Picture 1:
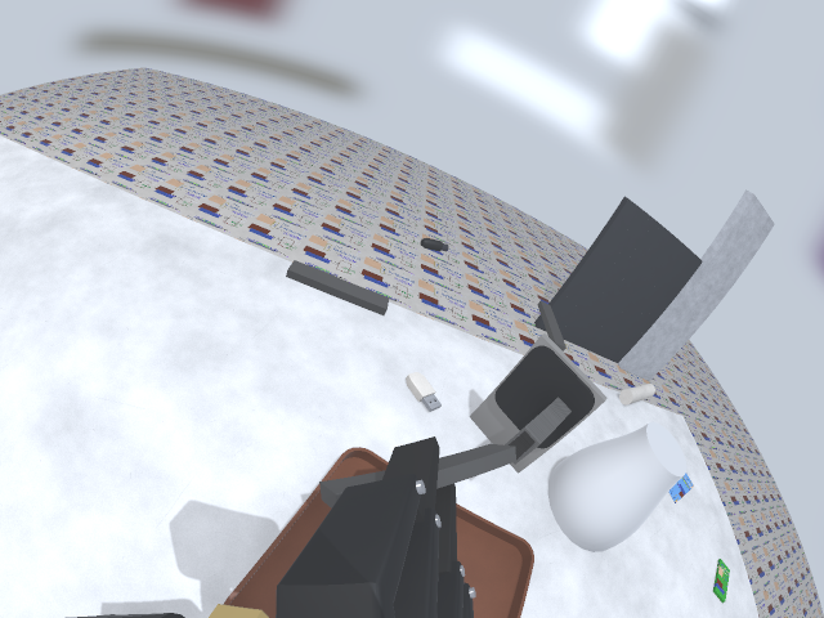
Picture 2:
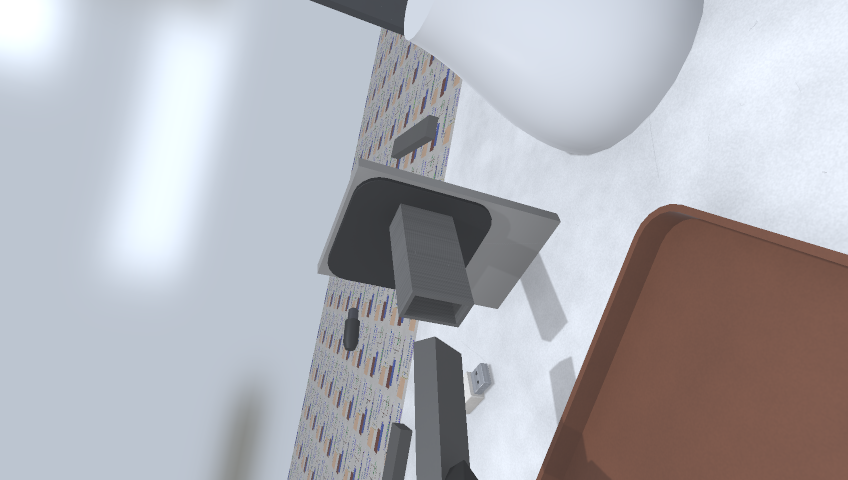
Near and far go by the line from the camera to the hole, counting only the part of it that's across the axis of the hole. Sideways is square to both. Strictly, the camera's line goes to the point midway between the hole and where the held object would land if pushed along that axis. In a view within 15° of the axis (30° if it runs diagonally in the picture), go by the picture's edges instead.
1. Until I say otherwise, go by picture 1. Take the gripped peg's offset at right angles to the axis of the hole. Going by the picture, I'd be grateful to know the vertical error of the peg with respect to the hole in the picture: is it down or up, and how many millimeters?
Up, 4.0 mm

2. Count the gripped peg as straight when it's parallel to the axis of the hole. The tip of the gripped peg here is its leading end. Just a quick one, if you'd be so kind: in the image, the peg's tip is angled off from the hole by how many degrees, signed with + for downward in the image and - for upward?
+15°

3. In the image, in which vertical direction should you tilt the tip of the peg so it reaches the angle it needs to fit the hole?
Up

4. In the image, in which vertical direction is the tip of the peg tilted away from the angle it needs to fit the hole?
Down

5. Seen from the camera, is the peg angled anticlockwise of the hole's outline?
No

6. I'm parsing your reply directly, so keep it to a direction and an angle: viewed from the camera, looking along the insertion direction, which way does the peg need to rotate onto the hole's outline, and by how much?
counterclockwise 36°
